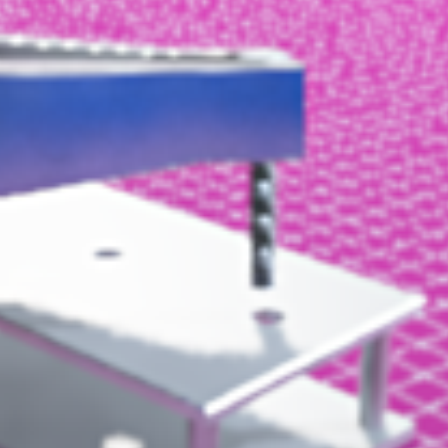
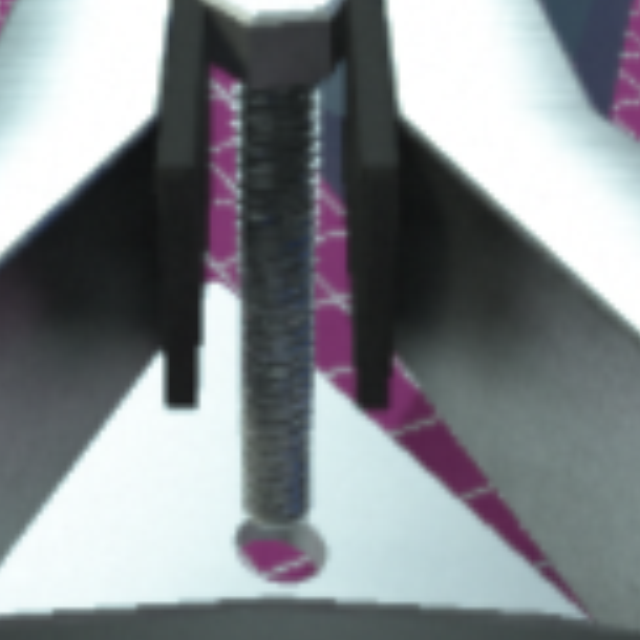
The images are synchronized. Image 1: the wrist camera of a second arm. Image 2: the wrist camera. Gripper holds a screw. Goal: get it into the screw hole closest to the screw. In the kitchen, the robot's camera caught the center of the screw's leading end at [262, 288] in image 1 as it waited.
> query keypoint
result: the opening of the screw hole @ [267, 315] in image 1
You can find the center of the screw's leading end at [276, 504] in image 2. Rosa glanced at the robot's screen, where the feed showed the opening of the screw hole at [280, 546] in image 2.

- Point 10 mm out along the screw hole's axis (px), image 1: [269, 260]
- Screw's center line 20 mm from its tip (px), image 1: [262, 170]
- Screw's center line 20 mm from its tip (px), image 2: [276, 258]
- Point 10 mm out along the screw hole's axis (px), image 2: [307, 435]
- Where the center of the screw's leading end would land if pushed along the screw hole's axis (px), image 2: [264, 554]
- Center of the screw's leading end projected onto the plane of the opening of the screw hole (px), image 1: [261, 313]
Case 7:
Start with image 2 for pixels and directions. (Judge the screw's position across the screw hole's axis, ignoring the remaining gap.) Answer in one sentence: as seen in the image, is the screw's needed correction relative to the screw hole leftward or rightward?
Its needed correction is rightward.
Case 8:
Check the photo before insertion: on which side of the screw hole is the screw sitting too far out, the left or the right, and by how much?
The left, 1 mm
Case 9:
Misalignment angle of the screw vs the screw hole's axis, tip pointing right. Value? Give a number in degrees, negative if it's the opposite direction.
10
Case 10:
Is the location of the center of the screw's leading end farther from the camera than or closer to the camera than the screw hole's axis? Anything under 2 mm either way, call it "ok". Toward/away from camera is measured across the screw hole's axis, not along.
ok
